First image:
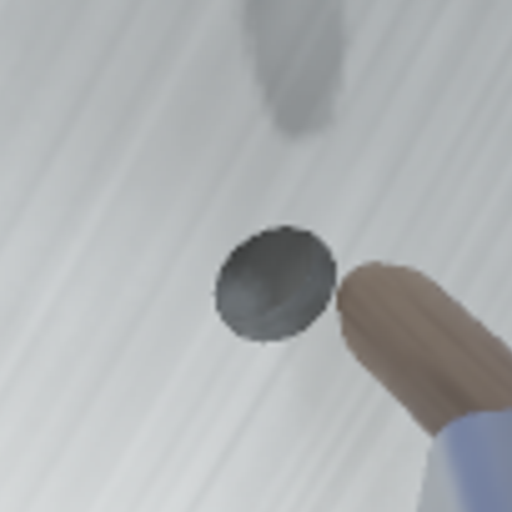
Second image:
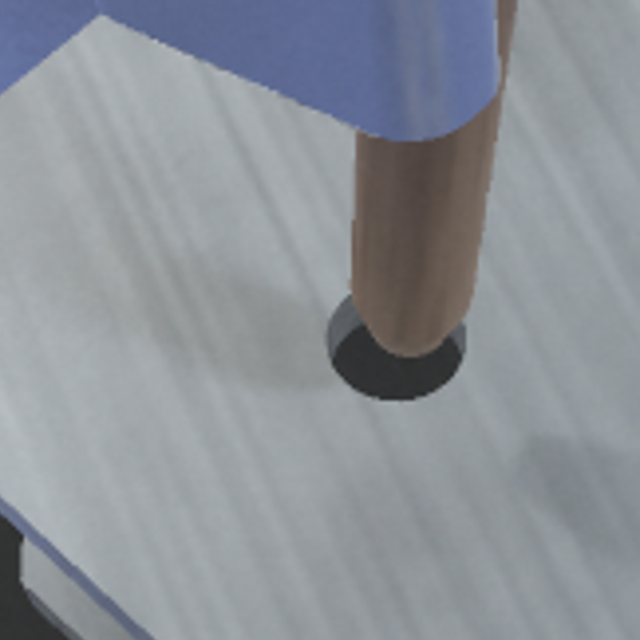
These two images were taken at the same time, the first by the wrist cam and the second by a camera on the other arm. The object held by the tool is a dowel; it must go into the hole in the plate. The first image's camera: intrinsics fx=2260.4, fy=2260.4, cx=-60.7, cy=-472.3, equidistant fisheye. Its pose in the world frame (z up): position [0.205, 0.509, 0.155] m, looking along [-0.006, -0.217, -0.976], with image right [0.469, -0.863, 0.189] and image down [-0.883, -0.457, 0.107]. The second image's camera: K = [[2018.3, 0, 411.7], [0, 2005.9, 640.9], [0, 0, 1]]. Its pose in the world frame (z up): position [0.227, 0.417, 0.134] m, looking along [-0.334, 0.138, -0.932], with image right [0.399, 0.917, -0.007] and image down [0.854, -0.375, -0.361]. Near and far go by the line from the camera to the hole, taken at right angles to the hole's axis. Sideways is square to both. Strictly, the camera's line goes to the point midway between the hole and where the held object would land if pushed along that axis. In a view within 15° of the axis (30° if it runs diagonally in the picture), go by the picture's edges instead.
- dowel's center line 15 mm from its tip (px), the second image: (422, 169)
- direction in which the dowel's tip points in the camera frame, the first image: [-0.19, -0.04, 0.98]
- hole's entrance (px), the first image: (276, 285)
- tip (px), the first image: (369, 294)
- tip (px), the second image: (408, 321)

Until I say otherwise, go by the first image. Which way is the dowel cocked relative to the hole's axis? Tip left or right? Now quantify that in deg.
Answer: left, 2°

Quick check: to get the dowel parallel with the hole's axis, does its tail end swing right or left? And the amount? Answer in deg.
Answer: left, 2°
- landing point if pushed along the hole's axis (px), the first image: (318, 236)
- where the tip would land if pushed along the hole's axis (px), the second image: (410, 400)

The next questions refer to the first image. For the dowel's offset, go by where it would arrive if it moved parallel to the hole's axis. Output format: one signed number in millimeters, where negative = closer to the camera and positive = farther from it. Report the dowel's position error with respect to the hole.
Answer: -1
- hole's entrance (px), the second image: (396, 339)
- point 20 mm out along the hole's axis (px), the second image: (390, 135)
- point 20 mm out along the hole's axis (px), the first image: (391, 430)

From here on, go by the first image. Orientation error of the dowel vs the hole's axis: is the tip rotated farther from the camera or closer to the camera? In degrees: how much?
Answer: farther, 3°

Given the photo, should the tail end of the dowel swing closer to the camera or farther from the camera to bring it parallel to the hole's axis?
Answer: farther
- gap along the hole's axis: 9 mm
